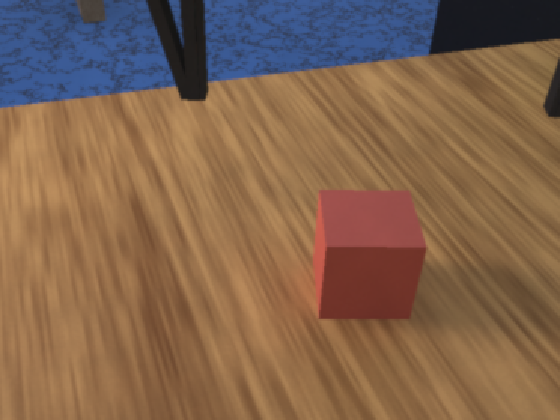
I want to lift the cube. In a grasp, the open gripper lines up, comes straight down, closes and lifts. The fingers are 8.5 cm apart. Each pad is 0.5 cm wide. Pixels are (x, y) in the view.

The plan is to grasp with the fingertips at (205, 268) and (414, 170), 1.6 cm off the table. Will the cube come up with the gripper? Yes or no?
No
